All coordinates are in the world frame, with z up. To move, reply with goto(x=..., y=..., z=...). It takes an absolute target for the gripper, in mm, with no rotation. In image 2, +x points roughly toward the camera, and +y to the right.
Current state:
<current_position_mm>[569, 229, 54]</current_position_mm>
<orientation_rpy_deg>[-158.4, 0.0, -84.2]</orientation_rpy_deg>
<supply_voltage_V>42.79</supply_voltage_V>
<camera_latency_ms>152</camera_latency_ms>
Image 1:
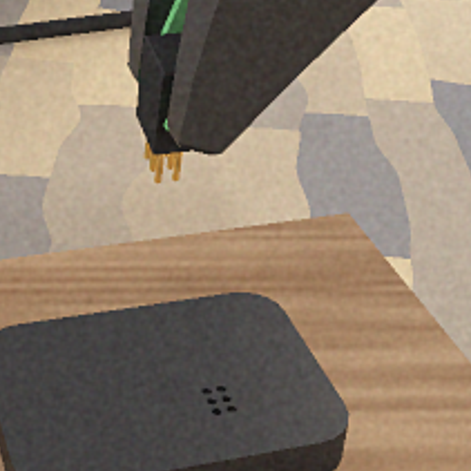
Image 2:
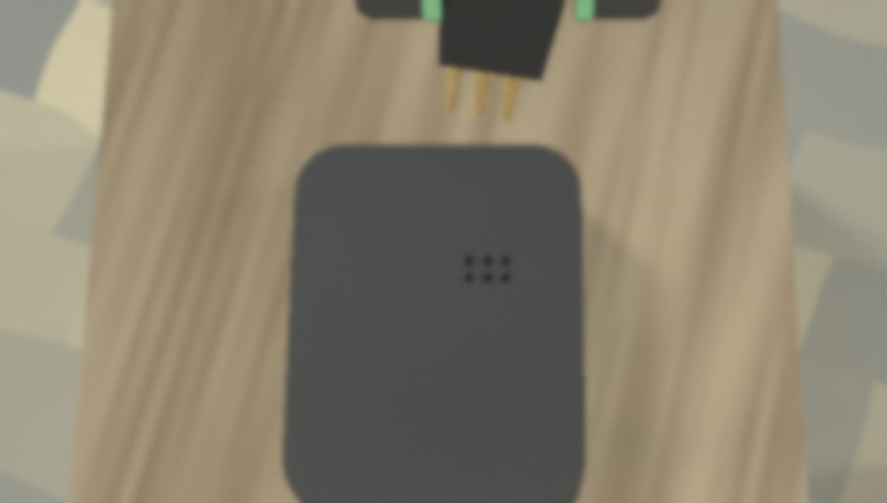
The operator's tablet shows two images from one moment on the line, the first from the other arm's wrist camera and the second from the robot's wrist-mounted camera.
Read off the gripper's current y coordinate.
229 mm

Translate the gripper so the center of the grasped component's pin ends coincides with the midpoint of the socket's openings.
goto(x=557, y=228, z=9)
